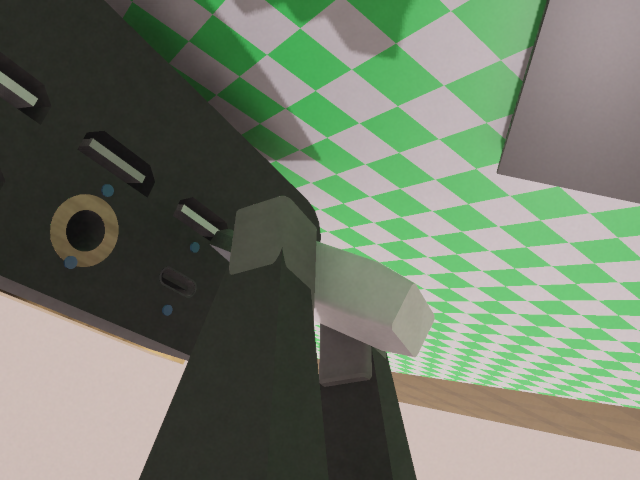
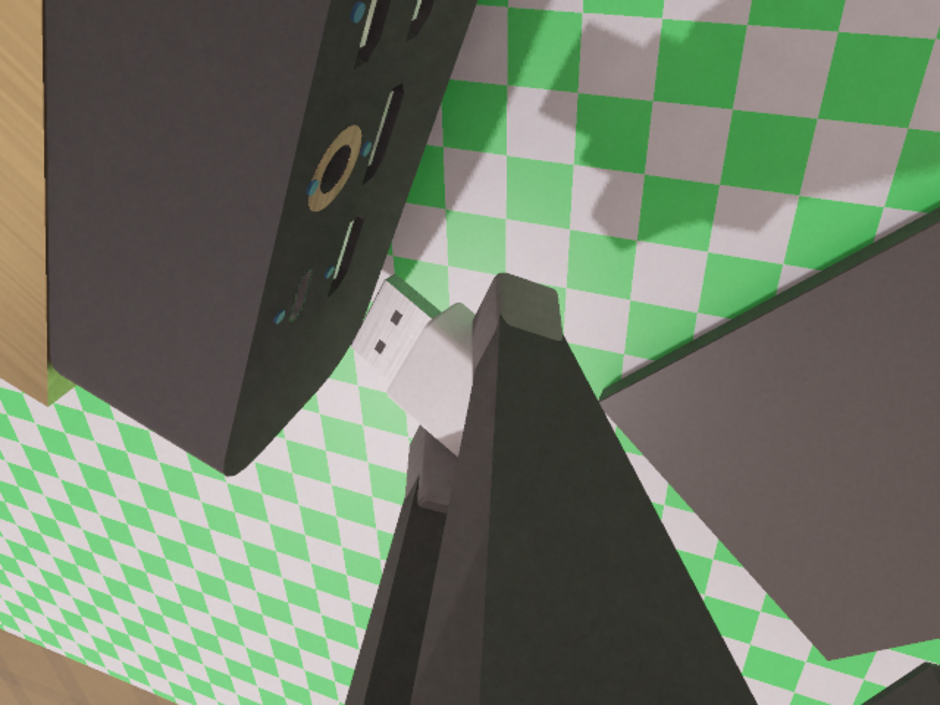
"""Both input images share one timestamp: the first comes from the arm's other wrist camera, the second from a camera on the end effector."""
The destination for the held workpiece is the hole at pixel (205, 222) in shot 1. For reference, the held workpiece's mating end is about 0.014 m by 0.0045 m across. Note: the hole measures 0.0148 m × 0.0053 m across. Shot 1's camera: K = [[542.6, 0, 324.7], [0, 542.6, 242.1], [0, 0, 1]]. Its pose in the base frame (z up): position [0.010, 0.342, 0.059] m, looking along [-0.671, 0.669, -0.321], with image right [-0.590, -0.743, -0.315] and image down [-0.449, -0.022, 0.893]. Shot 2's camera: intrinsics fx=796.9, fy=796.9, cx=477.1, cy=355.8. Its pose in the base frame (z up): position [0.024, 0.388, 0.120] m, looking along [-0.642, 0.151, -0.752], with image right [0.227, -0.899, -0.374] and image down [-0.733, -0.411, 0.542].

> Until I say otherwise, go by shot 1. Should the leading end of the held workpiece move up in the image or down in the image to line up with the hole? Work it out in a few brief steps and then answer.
Tip at [235, 251], hole at [205, 222]
Gap along the axis ≈ 8.1 mm
Pushed straight in, it lands at [205, 247]
Its miss has a component of 25.7 px down in the image
Scale that way ≈ 5.16 px/mm
Offset = 25.7 / 5.16 = 5.0 mm
Answer: up

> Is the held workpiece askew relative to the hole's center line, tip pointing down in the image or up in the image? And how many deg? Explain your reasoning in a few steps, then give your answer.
Tip at [235, 251]
30 mm back along its center line: [369, 304]
If it were straight, that would be at [375, 269]
The difference has a component of 35.6 px down in the image
At about 6.48 px/mm, that's 35.6 / 6.48 = 5.5 mm
Its tail end leans asin(5.5 / 30) = 11° that way, so its tip points up in the image
Answer: up, 11°

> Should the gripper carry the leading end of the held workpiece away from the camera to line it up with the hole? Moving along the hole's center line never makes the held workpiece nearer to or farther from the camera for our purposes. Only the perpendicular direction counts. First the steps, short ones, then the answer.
Shot 1: tip at [235, 251], hole at [205, 222]
Shot 2: tip at [375, 308], hole at [347, 254]
Let g be the gap along the axis, d the offset away from shot 1's camera, and s the offset downward in shot 1
s ≈ 5.0 mm
In shot 1 it looks 5.9 mm out along the axis: 0.67 g + 0.74 d - 0.03 s = 5.9
In shot 2 it looks 7.4 mm out along the axis: 0.96 g + 0.23 d - 0.12 s = 7.4
Solving: g = 8.1 mm, d = 0.8 mm
Answer: no

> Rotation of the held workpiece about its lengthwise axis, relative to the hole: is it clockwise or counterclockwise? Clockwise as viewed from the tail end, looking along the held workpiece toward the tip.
clockwise
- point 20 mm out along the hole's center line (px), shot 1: [284, 228]
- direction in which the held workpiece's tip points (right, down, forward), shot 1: [-0.79, -0.26, 0.56]
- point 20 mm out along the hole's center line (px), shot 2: [462, 321]
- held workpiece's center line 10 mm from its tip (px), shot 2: [426, 351]
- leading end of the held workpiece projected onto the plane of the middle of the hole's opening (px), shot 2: [328, 280]
